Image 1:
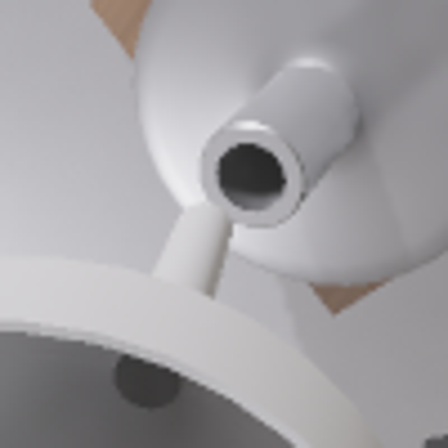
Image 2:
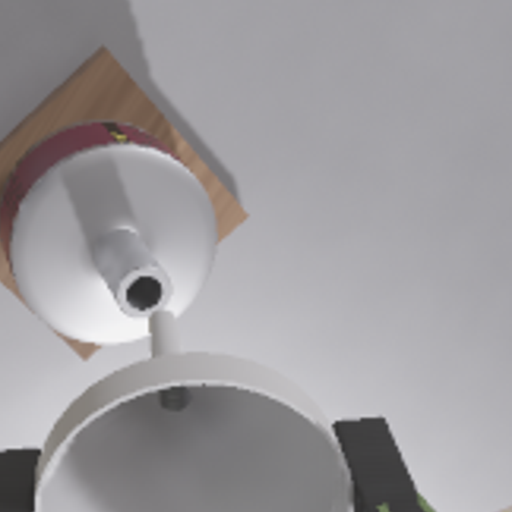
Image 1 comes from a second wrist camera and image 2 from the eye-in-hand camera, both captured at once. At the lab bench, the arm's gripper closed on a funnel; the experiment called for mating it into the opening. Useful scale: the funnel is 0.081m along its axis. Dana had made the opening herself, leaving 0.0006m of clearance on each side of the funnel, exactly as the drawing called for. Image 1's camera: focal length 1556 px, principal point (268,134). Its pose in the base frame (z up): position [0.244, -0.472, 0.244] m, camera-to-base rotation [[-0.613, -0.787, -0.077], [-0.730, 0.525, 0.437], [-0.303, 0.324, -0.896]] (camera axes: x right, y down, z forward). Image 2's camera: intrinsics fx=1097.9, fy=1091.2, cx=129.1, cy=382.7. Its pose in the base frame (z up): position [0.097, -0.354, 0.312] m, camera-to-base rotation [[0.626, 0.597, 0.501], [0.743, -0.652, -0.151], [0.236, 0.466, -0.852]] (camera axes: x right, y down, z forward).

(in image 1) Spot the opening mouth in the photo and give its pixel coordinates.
(250,177)

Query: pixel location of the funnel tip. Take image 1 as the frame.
(205,228)

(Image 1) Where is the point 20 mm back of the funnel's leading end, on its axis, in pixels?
(177,300)

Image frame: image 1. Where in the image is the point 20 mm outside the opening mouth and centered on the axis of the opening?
(197,236)

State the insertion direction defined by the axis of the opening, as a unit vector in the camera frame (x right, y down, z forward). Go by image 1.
[0.30, -0.32, 0.90]

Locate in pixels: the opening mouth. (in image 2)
(144,293)

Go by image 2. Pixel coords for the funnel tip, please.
(162,321)

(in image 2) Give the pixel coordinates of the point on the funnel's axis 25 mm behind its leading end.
(170,370)

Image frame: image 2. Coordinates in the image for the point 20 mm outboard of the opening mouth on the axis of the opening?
(165,326)

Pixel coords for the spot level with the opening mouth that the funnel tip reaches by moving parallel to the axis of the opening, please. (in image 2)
(144,293)

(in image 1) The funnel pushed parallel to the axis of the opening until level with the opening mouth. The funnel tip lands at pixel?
(250,177)
